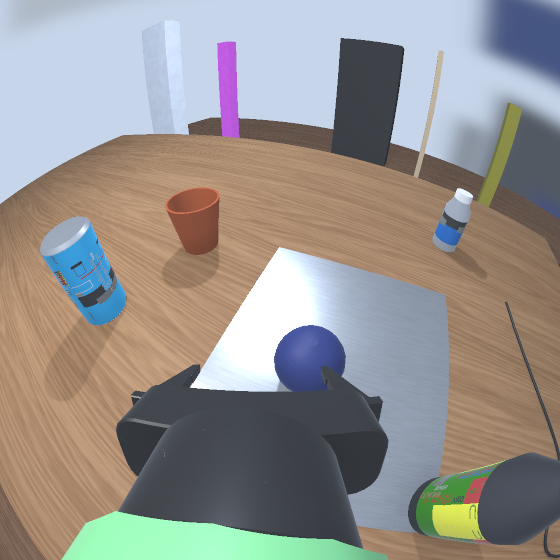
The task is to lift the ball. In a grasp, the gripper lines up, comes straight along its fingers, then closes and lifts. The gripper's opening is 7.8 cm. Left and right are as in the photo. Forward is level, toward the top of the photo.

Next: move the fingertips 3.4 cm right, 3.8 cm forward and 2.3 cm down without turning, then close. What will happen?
It slips out of the fingers as they lift.

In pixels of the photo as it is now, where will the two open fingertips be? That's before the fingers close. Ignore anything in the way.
[256, 338] and [353, 337]
